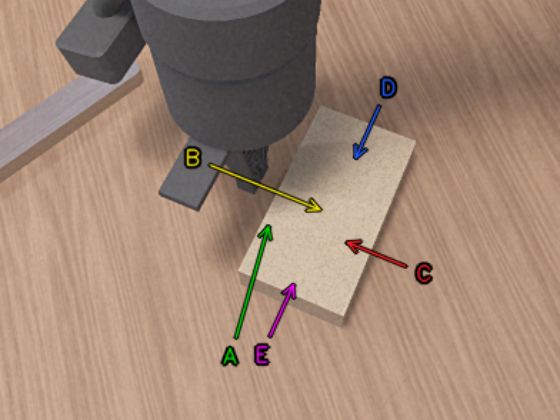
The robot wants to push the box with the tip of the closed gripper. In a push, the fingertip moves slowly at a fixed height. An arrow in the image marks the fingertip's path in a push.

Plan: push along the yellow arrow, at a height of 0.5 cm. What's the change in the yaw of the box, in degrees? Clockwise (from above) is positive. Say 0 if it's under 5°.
0
